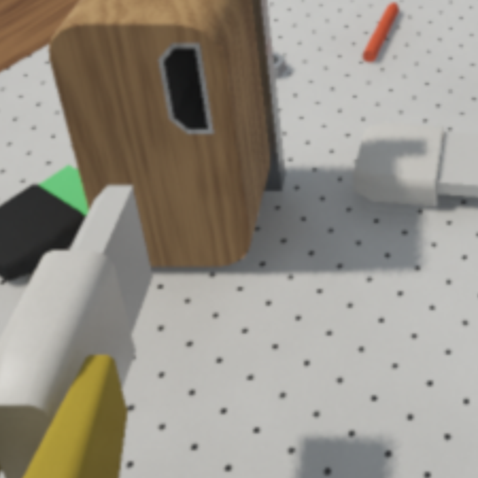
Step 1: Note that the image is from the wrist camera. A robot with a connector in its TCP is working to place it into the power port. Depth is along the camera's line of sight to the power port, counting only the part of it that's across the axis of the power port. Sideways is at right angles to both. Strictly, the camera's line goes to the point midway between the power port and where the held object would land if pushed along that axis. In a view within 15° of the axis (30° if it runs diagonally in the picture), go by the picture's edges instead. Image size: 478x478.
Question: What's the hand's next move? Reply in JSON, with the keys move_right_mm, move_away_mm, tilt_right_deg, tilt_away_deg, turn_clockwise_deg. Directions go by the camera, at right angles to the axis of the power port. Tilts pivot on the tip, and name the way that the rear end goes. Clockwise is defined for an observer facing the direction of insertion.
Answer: {"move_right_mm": 0.1, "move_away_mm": 0.0, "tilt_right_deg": 0, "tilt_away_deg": 0, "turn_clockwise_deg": 0}
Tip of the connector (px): (123, 232)
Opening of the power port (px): (185, 89)
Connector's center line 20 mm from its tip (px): (82, 327)
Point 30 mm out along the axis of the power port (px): (145, 182)
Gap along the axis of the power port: 43.0 mm
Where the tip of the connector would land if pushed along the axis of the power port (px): (185, 89)
